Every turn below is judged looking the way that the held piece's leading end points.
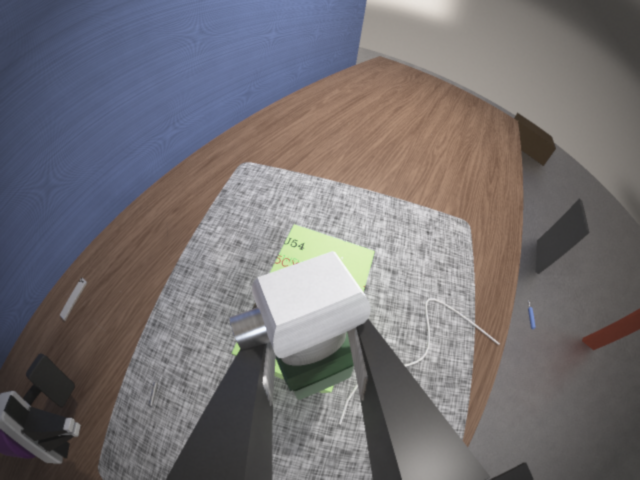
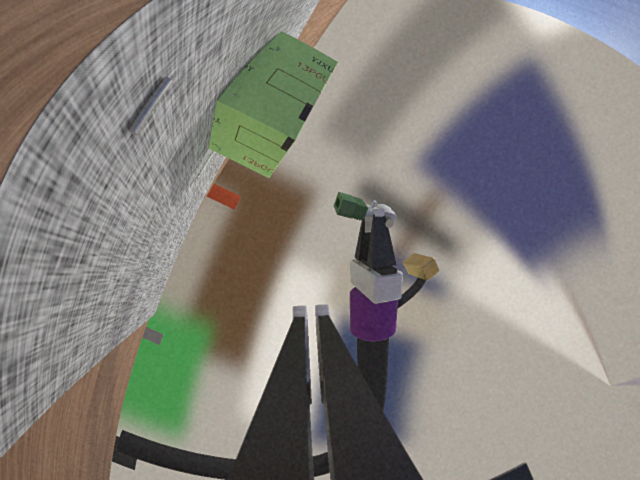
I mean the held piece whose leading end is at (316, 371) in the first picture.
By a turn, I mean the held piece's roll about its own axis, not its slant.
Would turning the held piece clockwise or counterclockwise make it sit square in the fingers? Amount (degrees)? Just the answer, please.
clockwise, 21.0°

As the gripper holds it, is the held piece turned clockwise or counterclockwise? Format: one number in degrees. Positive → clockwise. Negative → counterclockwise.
-21.0
